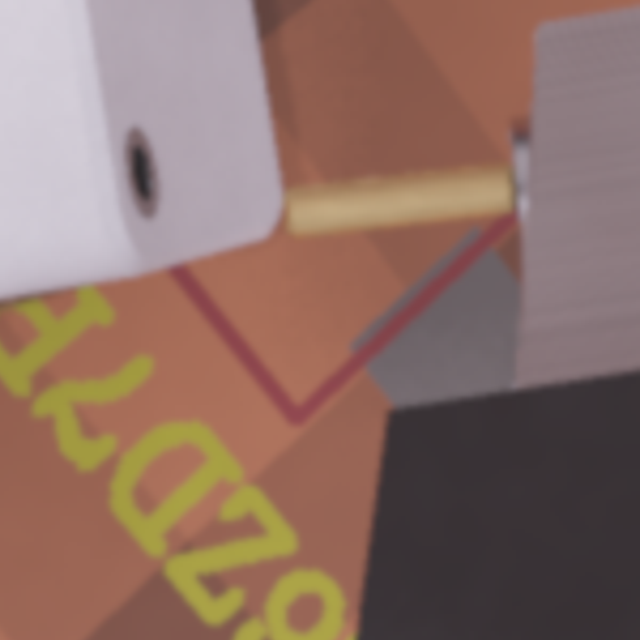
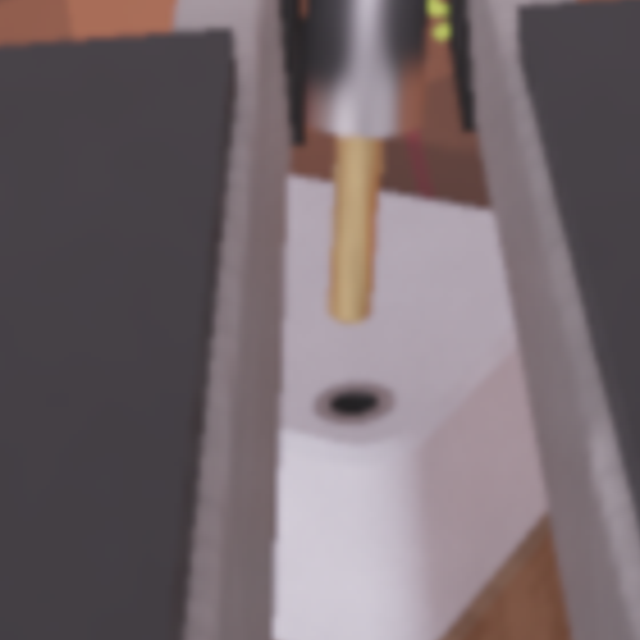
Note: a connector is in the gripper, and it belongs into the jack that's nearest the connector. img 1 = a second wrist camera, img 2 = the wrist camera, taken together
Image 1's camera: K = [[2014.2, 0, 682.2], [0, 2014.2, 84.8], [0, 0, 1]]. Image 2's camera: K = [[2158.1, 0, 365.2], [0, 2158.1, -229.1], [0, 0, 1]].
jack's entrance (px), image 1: (141, 173)
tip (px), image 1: (285, 213)
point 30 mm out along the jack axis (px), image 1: (501, 113)
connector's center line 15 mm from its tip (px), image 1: (478, 191)
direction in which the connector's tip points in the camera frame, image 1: [-0.99, 0.11, -0.10]
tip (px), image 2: (349, 319)
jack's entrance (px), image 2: (354, 403)
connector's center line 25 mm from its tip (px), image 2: (365, 39)
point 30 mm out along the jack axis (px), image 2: (329, 100)
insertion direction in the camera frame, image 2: [0.07, 0.97, 0.23]
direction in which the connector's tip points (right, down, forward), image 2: [-0.06, 0.99, 0.12]
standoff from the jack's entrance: 13.2 mm
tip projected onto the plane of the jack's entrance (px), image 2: (360, 454)
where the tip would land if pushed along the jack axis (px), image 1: (120, 241)
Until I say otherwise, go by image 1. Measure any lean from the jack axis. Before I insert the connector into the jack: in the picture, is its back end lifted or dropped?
Dropped
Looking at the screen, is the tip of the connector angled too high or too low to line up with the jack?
Too high
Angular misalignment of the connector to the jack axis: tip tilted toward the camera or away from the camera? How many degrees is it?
toward, 10°
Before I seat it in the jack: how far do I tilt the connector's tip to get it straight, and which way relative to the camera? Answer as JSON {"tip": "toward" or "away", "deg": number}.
{"tip": "away", "deg": 10}
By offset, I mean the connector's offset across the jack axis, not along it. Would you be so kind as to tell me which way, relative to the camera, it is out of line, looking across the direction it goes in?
Toward the camera
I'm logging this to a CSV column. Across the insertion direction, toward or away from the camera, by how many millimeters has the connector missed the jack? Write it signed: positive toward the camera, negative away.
7.3
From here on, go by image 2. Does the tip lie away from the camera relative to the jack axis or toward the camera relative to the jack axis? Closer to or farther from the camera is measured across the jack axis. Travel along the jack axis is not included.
toward
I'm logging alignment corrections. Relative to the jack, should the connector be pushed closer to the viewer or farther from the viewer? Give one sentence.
It should be pushed farther from the viewer.
